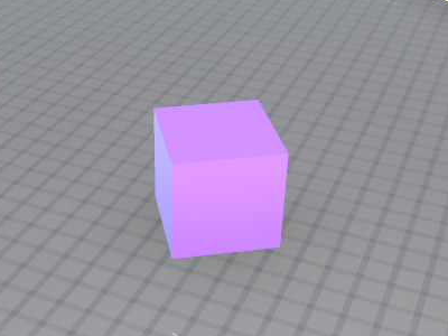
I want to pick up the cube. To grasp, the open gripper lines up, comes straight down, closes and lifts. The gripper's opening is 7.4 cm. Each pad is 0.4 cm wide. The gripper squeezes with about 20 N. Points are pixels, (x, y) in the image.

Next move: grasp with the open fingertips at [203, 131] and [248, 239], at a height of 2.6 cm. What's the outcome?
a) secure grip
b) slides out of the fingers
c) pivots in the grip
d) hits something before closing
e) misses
a
